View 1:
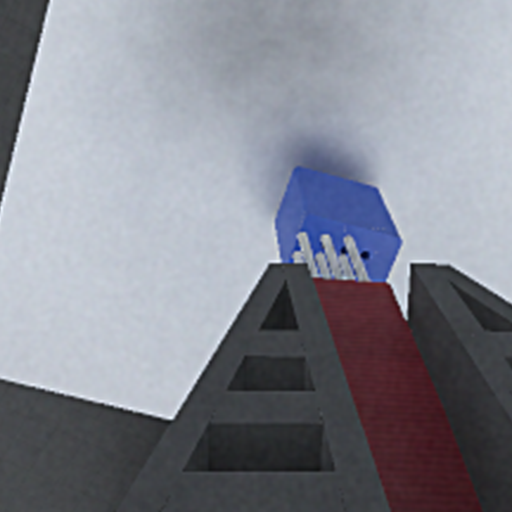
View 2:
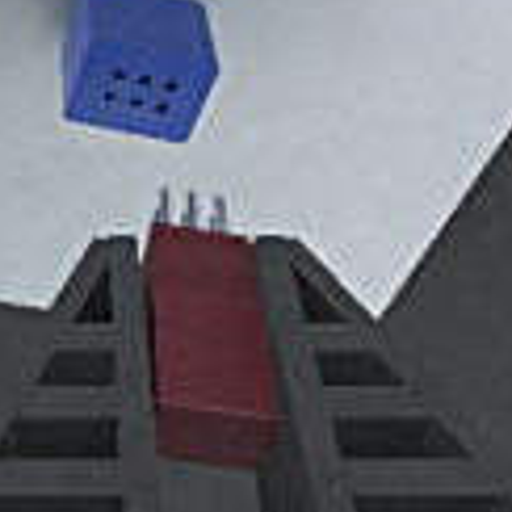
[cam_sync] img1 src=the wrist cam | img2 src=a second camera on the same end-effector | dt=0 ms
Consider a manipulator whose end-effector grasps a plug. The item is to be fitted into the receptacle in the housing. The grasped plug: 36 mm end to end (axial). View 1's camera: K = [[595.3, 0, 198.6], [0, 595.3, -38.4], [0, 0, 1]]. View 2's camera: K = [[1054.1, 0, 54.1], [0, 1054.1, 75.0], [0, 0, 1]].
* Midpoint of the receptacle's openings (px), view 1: (342,259)
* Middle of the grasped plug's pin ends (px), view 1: (322,247)
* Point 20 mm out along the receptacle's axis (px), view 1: (375,366)
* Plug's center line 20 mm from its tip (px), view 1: (366,383)
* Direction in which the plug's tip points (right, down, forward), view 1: [-0.06, -0.34, 0.94]
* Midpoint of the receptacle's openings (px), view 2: (140,93)
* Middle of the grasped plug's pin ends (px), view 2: (188,205)
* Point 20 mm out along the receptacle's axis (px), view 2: (155,203)
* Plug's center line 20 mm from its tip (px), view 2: (198,319)
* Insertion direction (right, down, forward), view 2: [-0.02, -0.60, 0.80]
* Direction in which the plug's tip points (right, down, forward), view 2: [0.06, -0.51, 0.86]
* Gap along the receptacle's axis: 9.8 mm
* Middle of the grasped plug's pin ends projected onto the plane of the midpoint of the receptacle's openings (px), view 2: (179,154)
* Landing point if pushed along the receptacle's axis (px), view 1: (311,205)
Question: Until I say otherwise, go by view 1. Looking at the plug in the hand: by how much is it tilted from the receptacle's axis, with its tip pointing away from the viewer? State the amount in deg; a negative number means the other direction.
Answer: -7
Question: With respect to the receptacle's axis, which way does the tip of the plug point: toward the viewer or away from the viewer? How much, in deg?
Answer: 7° toward
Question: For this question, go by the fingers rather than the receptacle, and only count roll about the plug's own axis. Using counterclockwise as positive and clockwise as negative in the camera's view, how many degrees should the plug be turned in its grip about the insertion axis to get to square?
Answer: +9°
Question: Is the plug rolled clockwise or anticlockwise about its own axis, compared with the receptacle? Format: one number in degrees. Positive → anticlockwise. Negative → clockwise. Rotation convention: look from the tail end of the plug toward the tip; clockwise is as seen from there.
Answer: +7
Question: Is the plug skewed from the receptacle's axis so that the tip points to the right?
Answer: No
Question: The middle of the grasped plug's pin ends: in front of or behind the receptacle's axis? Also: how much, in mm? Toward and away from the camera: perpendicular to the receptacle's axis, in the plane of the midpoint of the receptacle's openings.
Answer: 11.5 mm in front
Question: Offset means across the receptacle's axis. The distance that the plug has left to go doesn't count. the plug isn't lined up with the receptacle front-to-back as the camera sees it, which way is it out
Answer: forward, toward the camera
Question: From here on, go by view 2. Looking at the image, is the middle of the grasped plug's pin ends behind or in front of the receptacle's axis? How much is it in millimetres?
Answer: 11.1 mm behind
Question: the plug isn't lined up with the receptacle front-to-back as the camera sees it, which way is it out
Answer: back, away from the camera
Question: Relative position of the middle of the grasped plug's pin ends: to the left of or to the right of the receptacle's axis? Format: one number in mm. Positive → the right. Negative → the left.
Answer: +3.7
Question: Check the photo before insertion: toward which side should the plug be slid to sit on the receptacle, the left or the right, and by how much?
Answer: The left, 3.7 mm
